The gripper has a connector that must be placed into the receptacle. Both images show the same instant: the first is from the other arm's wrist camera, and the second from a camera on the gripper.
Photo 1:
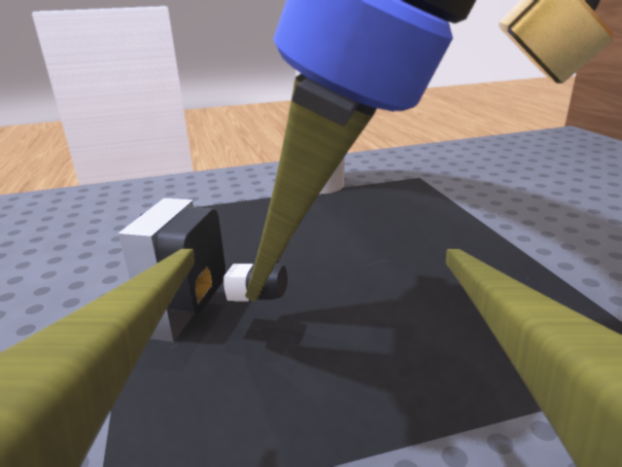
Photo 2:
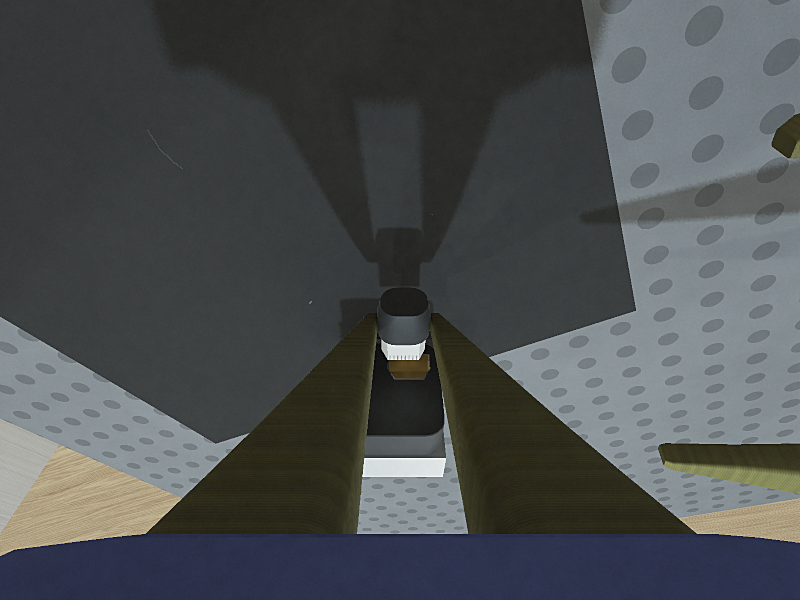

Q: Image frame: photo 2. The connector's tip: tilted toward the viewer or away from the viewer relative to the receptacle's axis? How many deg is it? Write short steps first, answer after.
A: If it were straight, the connector would be seen about 41° from end-on
It's seen about 35° from end-on
Its rear end leans 41 - 35 = 6° toward the viewer, so its tip points away from the viewer
Final answer: away, 6 degrees

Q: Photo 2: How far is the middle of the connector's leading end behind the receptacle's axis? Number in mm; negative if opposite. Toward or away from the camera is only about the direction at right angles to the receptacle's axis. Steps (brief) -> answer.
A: Photo 2: tip at (403, 347), receptacle at (408, 366)
Photo 1: tip at (230, 280), receptacle at (203, 283)
Let g be the gap along the axis, d the offset away from photo 2's camera, and s the offset to the right in photo 2
s ≈ -3.0 mm
In photo 2 it looks 8.4 mm out along the axis: 0.62 g + 0.79 d + 0.01 s = 8.4
In photo 1 it looks 15.1 mm out along the axis: 0.91 g + 0.23 d - 0.35 s = 15.1
Solving: g = 15.9 mm, d = -1.8 mm
Final answer: -1.8

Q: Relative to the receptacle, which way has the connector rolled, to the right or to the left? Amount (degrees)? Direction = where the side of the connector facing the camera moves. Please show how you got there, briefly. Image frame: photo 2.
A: Across its tip, its midline runs from (381, 347) to (424, 347)
Matched to the receptacle, that would run from (381, 347) to (424, 347)
So it's rolled about 0°
Final answer: 0 degrees
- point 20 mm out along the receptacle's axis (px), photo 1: (235, 286)
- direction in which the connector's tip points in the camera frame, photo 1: [-0.96, 0.02, 0.26]
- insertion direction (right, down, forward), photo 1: [-0.97, -0.07, 0.22]
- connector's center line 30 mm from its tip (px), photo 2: (404, 303)
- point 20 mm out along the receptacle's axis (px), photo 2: (409, 338)
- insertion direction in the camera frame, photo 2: [0.00, 0.74, 0.67]
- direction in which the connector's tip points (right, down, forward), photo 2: [0.00, 0.67, 0.75]
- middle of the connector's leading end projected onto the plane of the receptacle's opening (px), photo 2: (402, 369)
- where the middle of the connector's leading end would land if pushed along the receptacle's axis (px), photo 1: (205, 278)

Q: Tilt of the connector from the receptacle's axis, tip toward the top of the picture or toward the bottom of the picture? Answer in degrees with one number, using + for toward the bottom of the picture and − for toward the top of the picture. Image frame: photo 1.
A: +5
